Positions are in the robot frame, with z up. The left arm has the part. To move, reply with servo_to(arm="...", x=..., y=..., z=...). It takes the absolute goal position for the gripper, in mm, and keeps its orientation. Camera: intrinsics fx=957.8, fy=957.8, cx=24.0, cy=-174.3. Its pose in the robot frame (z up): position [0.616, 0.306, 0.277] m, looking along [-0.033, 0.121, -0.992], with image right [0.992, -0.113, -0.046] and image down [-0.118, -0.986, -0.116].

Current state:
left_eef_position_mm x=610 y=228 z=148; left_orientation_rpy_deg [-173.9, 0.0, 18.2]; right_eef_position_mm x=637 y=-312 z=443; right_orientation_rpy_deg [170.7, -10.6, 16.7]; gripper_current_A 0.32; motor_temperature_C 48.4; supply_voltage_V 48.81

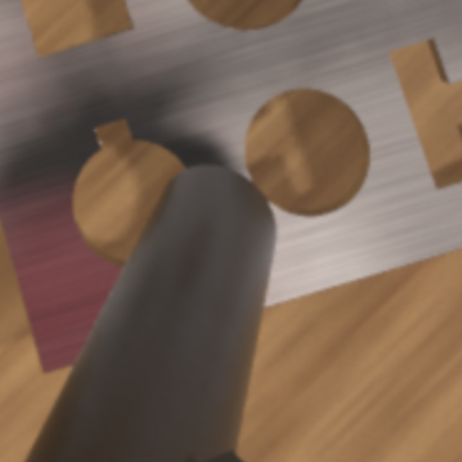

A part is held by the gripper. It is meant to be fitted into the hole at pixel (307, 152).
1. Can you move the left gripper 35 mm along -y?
servo_to(arm="left", x=610, y=193, z=148)

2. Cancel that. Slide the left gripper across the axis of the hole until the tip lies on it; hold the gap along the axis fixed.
servo_to(arm="left", x=634, y=237, z=148)
